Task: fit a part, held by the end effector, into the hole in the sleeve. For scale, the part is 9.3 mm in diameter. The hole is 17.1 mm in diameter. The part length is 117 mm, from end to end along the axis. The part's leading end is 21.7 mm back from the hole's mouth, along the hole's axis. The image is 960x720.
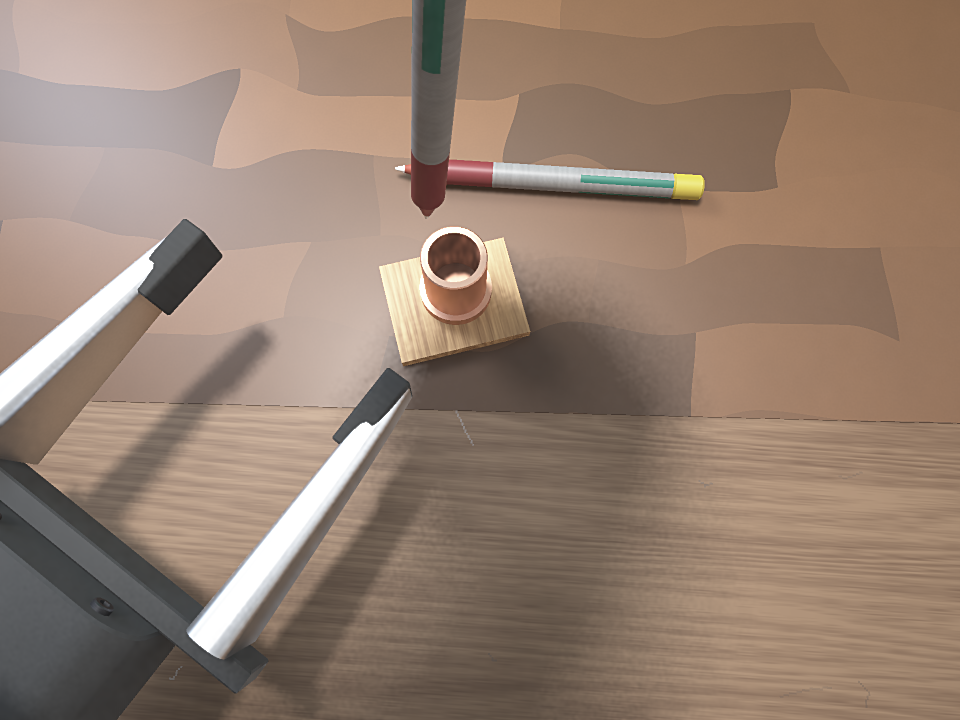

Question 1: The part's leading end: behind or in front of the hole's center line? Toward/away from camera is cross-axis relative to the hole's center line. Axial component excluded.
behind
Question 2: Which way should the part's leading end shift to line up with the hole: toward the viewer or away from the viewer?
toward
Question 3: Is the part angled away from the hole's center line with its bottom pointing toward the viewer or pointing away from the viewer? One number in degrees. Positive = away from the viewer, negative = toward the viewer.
1
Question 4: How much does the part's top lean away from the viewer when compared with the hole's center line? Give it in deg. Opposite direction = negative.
-1
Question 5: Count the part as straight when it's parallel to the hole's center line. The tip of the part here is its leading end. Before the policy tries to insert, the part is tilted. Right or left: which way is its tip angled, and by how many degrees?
Left, 5 degrees
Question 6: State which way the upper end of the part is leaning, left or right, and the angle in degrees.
Right, 5 degrees
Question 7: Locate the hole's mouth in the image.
(453, 257)
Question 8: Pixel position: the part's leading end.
(426, 217)
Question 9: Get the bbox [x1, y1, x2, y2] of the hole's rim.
[427, 232, 480, 281]
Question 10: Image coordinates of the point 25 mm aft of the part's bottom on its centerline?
(429, 173)
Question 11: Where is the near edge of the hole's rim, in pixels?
(456, 281)
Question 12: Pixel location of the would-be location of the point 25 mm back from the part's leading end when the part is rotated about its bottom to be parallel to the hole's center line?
(420, 172)
